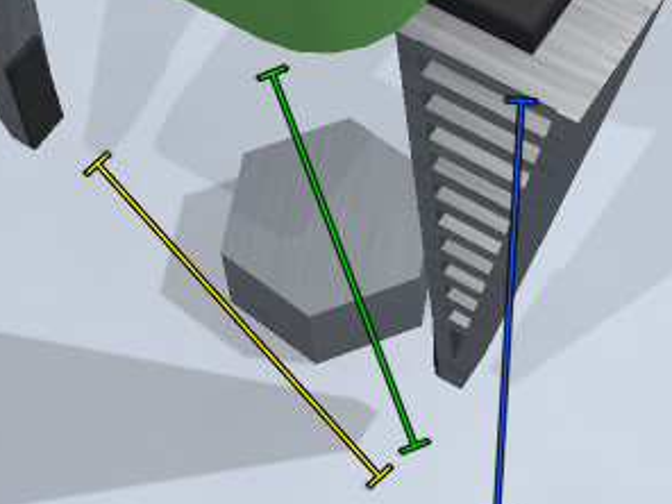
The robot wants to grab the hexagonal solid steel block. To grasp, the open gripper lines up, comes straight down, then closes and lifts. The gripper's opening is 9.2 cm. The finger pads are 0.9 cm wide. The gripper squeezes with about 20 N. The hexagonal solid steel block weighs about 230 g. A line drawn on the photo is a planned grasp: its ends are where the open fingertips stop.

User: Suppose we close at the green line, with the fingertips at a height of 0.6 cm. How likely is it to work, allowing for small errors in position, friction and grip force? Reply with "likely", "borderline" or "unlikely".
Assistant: likely
